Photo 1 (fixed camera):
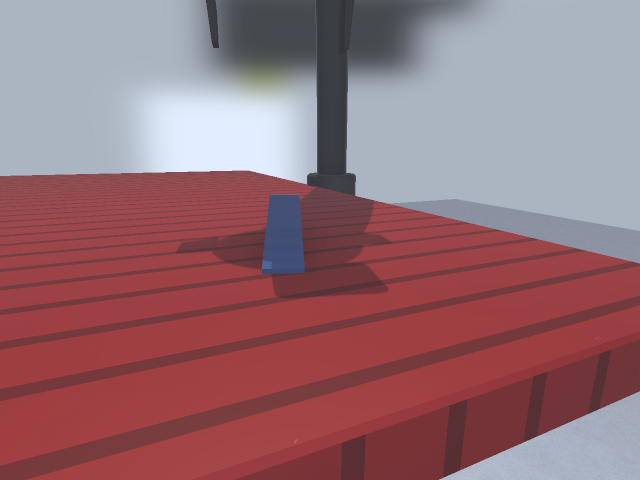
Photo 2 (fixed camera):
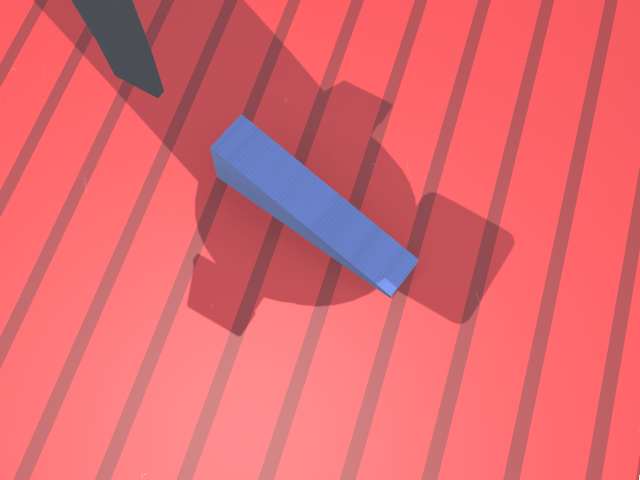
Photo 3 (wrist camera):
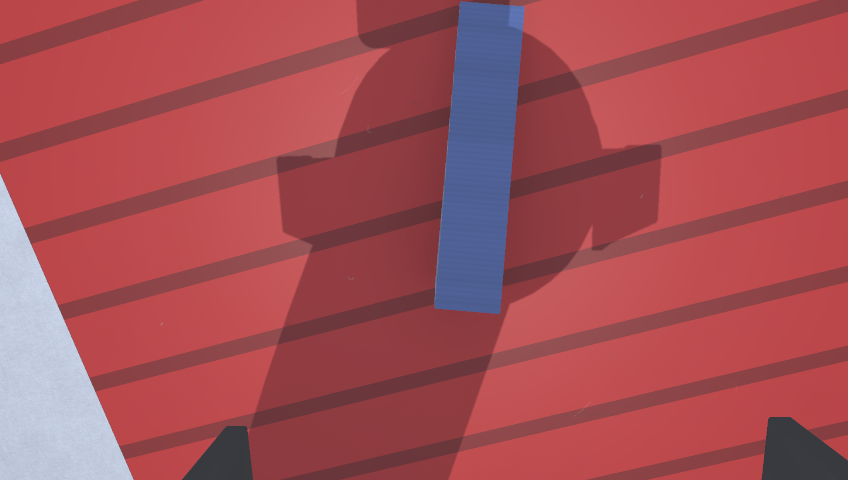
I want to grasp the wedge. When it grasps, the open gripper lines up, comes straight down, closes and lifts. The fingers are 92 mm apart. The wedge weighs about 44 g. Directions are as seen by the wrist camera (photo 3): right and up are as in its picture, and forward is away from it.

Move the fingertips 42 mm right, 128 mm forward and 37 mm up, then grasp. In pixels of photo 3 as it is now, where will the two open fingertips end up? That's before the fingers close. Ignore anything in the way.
(449, 254) and (677, 248)

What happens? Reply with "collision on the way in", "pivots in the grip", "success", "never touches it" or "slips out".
collision on the way in

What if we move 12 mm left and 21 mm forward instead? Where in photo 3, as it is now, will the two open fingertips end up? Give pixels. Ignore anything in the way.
(227, 434) and (649, 427)

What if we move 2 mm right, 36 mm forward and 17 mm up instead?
(304, 345) and (681, 337)

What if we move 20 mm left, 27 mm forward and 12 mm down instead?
(200, 478) and (601, 472)
